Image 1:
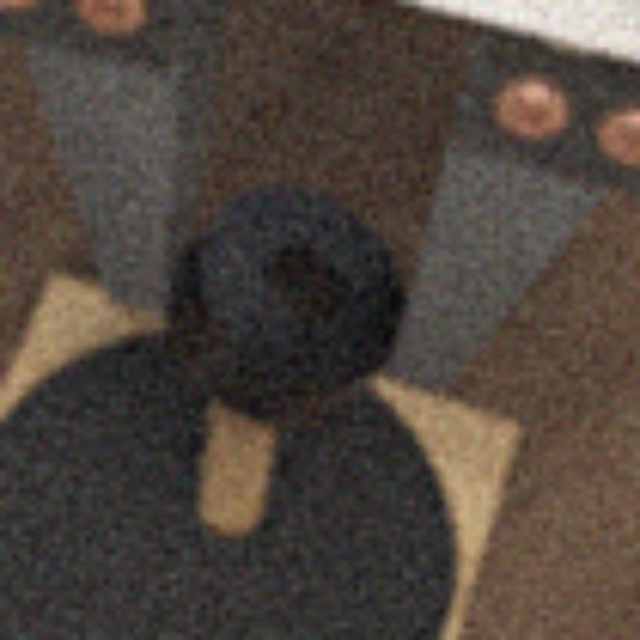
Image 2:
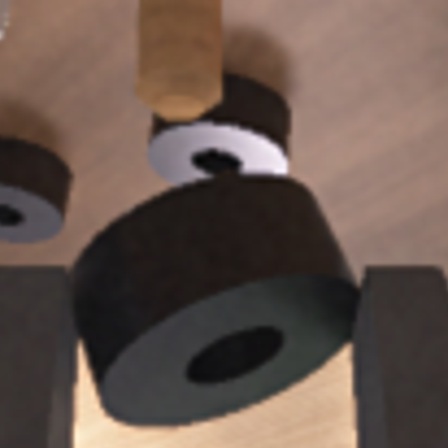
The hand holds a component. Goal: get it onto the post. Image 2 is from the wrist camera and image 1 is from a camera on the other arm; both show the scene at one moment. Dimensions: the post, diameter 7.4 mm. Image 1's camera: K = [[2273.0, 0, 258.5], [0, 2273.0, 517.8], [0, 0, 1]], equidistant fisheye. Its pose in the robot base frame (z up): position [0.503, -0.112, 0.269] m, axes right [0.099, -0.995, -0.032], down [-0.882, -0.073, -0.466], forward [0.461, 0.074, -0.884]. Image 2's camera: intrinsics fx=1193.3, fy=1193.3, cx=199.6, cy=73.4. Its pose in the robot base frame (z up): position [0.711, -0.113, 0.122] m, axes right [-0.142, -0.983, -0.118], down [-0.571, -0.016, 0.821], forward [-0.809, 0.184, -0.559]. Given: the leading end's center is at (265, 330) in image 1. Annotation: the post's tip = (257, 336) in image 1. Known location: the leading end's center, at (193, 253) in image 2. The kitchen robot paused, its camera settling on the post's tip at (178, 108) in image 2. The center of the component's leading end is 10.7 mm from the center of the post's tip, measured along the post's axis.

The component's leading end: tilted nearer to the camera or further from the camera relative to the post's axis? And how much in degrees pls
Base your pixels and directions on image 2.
further, 6°
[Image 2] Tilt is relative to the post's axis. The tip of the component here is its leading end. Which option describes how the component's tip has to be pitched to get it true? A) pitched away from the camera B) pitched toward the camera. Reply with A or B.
B
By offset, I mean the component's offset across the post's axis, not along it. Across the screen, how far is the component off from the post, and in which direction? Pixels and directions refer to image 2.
1.4 mm to the right
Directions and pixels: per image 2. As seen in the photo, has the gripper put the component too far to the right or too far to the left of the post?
It has put it too far to the right.
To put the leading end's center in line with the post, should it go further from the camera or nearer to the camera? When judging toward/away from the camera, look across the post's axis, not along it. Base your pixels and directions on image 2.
nearer
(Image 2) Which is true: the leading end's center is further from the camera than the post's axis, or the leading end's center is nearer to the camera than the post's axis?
further
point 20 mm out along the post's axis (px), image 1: (273, 232)
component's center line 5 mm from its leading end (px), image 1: (286, 306)
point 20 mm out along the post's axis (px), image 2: (175, 336)
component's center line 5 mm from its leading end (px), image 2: (214, 304)
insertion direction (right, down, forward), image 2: [0.00, -0.83, 0.56]
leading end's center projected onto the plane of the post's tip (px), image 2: (194, 141)
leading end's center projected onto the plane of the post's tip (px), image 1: (256, 382)
